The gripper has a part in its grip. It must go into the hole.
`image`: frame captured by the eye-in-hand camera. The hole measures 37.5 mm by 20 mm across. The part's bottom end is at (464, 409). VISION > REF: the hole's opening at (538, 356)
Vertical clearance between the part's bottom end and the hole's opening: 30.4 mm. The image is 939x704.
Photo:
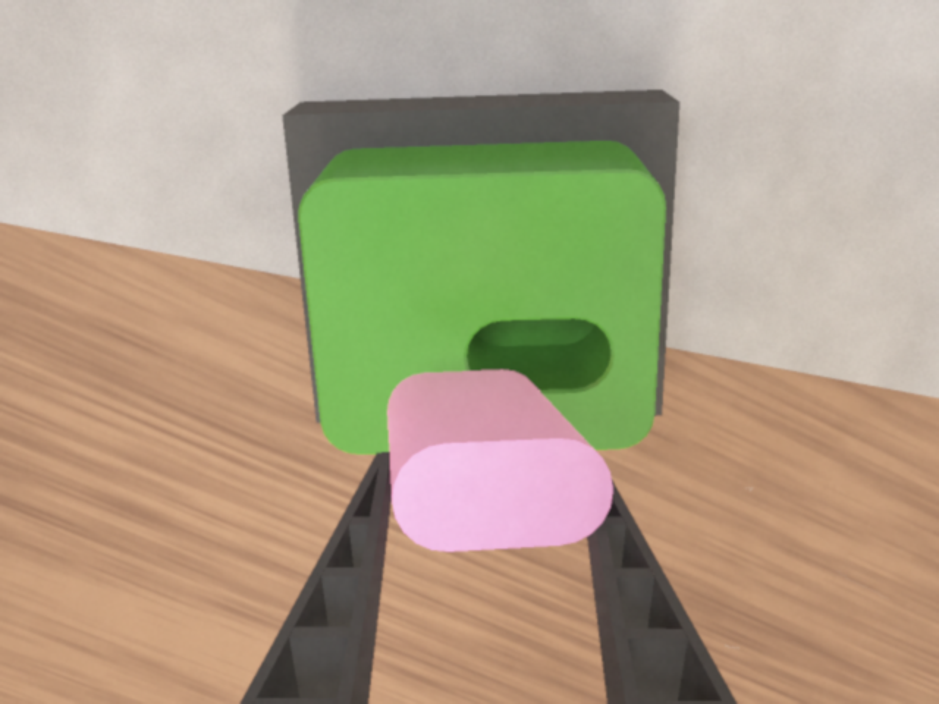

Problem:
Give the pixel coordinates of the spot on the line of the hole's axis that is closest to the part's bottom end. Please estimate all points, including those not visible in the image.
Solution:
(546, 409)
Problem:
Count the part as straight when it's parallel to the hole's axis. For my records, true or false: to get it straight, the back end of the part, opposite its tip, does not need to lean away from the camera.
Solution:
False
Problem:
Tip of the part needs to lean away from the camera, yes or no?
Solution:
No
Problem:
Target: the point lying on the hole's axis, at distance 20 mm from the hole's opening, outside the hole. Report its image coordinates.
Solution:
(543, 389)
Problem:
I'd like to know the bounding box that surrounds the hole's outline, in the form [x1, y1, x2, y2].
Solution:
[467, 319, 610, 391]
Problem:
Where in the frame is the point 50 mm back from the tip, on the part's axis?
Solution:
(491, 468)
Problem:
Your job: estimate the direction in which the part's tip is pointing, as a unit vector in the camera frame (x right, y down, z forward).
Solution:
[-0.09, -0.15, 0.98]
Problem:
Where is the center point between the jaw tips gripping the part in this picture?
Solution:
(486, 467)
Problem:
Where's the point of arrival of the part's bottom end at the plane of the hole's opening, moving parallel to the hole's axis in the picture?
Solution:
(466, 356)
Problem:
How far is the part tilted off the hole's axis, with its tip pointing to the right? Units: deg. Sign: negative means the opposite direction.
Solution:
-7
